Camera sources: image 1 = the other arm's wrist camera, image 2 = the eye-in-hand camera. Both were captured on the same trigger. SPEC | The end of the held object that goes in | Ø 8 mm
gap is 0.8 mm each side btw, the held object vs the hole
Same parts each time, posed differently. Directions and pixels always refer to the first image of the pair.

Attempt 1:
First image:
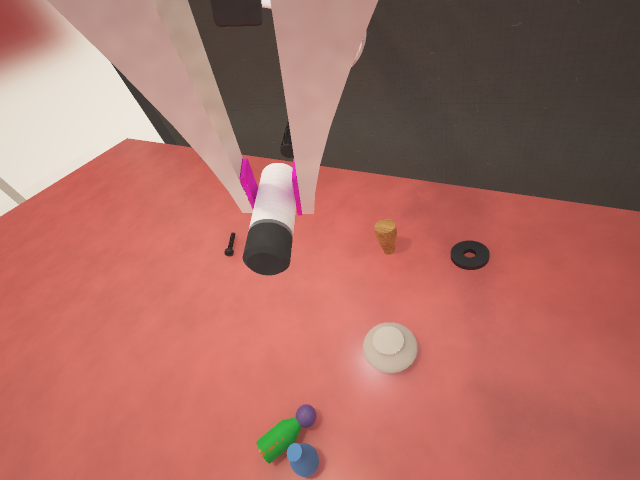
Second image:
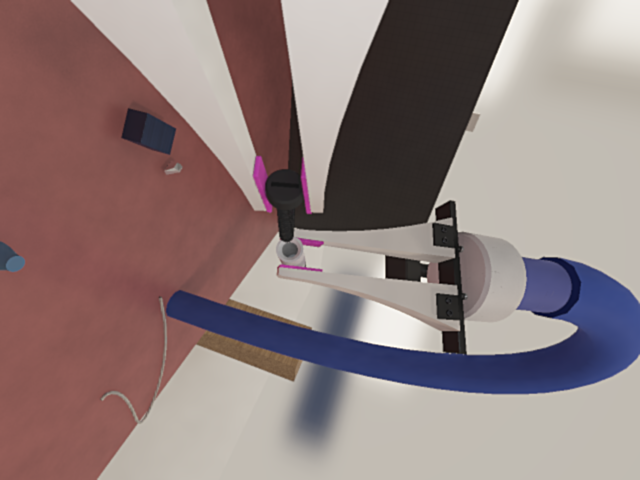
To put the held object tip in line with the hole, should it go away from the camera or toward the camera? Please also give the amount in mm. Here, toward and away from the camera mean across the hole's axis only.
0 mm
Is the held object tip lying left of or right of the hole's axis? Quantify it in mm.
Right, 2 mm
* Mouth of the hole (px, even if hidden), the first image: (280, 178)
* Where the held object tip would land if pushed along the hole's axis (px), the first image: (284, 178)

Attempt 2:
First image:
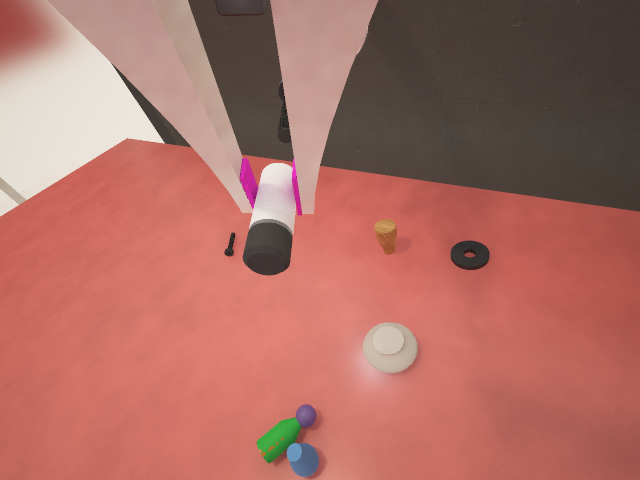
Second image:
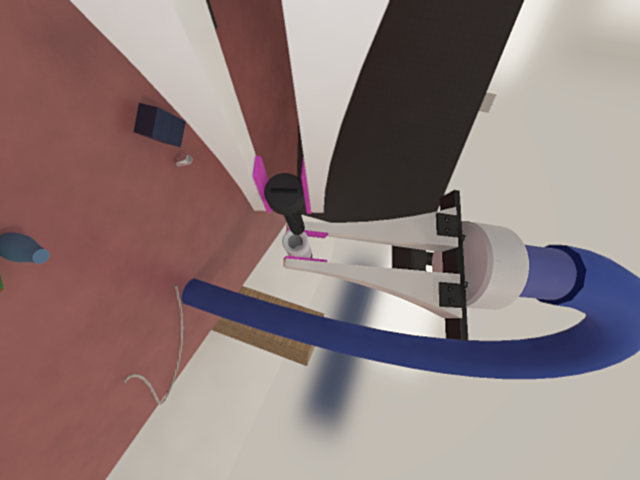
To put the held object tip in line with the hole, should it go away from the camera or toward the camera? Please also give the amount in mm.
Away, 4 mm
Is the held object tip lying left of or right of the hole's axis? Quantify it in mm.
Left, 1 mm
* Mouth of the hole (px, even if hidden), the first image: (280, 178)
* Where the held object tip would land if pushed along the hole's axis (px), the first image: (279, 170)

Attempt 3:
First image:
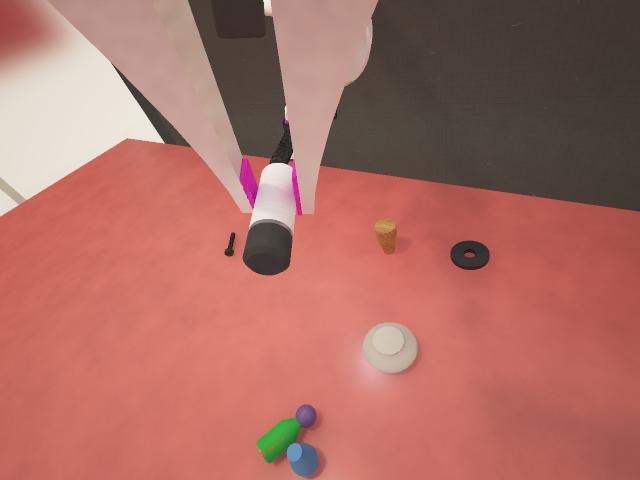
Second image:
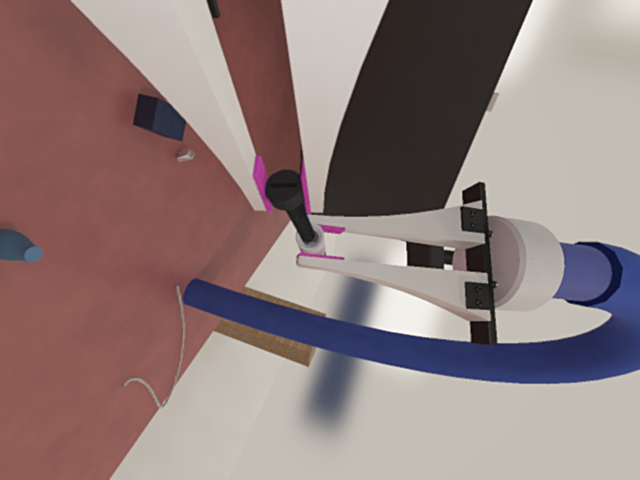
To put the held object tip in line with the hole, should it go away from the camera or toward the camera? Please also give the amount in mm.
Toward, 1 mm
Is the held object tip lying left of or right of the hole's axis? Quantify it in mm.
Left, 2 mm
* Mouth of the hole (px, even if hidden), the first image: (280, 178)
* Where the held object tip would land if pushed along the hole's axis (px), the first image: (275, 178)

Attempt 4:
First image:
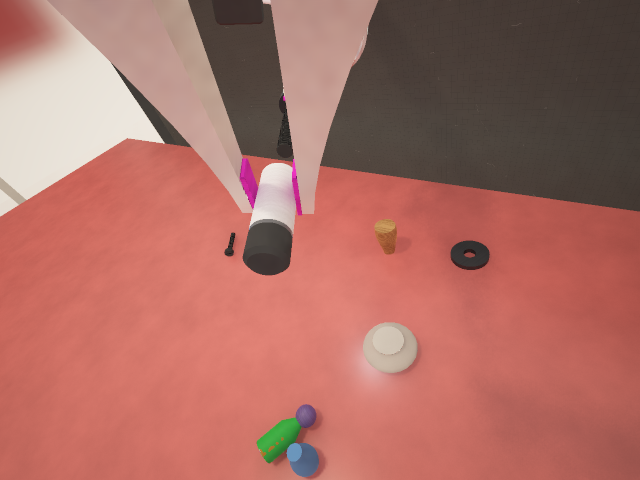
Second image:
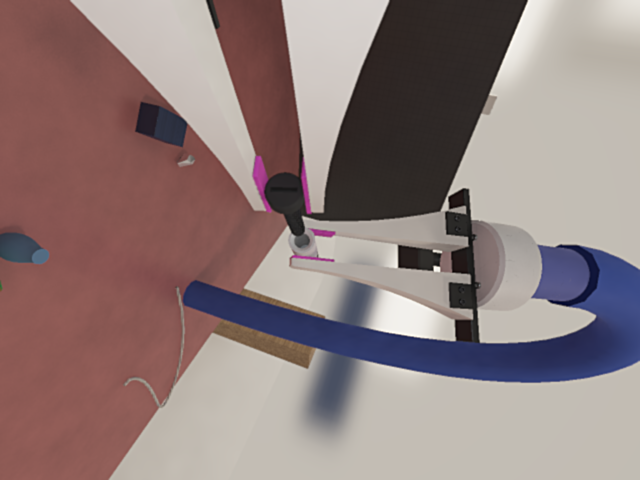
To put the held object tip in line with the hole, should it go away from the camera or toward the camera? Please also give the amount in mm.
0 mm
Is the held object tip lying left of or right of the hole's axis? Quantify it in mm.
0 mm
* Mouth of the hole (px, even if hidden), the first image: (280, 178)
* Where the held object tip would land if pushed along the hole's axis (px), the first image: (280, 178)

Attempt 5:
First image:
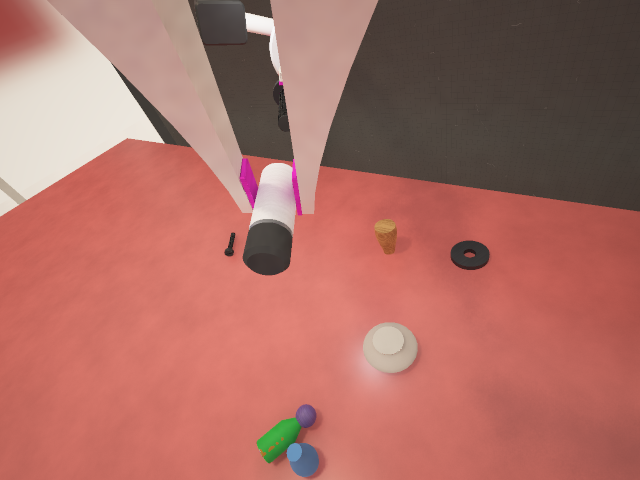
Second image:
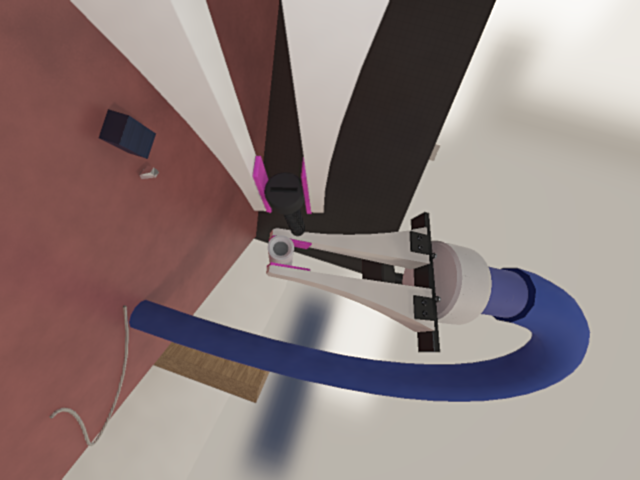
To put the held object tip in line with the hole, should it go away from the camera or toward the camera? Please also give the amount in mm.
Away, 9 mm
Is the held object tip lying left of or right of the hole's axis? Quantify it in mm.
Left, 1 mm
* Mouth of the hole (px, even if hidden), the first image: (280, 178)
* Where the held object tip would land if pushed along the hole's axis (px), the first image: (279, 160)

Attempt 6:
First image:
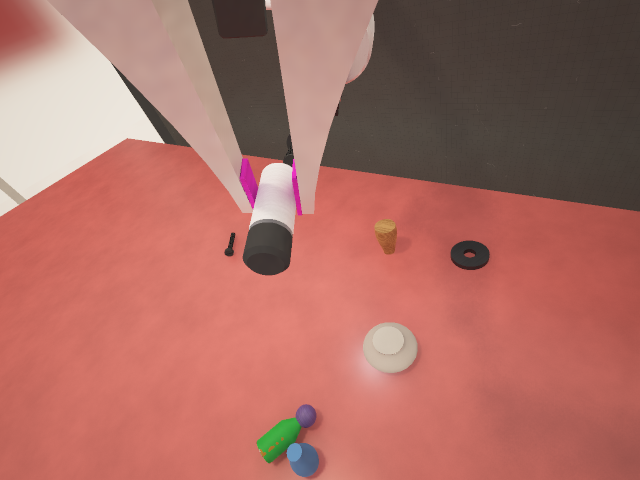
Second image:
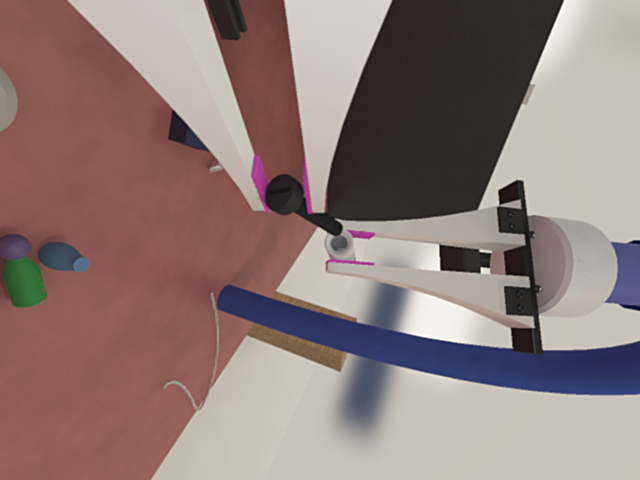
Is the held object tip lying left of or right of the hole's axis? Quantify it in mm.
Right, 4 mm
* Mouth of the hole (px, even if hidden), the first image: (280, 178)
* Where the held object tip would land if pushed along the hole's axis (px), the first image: (289, 179)
